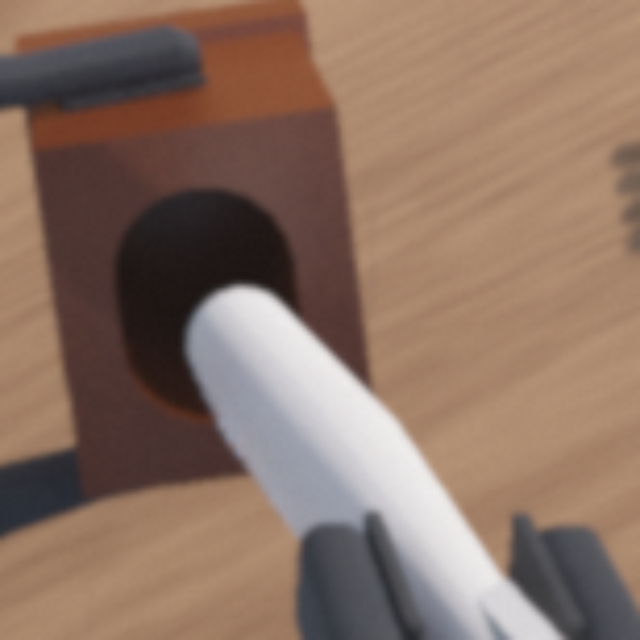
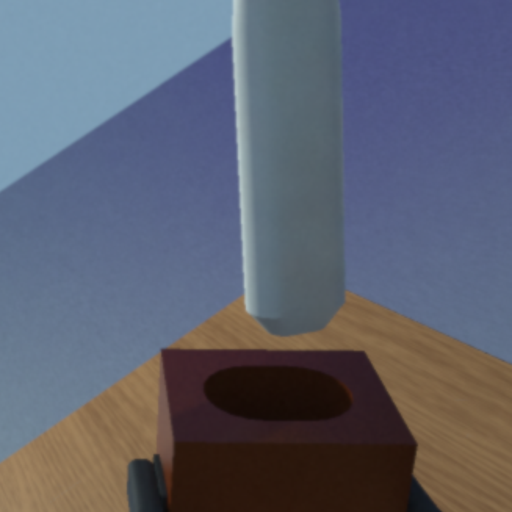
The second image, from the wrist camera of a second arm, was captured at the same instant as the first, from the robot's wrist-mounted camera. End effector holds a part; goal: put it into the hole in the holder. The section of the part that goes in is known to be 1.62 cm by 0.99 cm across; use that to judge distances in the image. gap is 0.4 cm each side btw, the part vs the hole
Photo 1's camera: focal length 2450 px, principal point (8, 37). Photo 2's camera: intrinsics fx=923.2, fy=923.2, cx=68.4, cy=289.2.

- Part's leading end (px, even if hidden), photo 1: (246, 363)
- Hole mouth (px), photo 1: (208, 305)
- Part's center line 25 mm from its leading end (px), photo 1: (300, 428)
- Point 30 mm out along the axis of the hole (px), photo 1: (233, 414)
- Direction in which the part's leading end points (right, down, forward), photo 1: [-0.09, -0.09, 0.99]
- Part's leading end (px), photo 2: (296, 327)
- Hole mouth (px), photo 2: (277, 392)
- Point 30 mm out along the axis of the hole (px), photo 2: (294, 219)
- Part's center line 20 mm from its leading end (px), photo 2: (292, 207)
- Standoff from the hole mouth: 10.5 mm
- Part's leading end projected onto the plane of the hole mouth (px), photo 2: (290, 384)
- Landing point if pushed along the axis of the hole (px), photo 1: (236, 327)
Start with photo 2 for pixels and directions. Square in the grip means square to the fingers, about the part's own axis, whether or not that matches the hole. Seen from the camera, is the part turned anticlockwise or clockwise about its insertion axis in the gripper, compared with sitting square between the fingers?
Anticlockwise
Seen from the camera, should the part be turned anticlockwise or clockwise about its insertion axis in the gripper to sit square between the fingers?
Clockwise
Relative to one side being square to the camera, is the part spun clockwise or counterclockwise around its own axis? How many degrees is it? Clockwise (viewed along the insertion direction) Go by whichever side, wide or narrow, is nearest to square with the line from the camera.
25.8 deg counterclockwise
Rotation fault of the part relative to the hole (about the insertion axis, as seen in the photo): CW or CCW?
CCW
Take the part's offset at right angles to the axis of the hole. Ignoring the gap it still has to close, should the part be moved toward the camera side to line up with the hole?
Yes
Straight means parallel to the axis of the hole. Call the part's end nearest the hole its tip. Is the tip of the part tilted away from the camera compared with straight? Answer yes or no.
no
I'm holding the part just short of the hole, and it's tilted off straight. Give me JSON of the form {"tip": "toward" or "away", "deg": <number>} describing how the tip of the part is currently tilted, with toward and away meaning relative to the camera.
{"tip": "toward", "deg": 4.8}
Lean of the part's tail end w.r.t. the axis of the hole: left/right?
Left
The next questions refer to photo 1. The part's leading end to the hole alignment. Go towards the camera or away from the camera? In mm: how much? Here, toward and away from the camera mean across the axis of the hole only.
2.8 mm towards
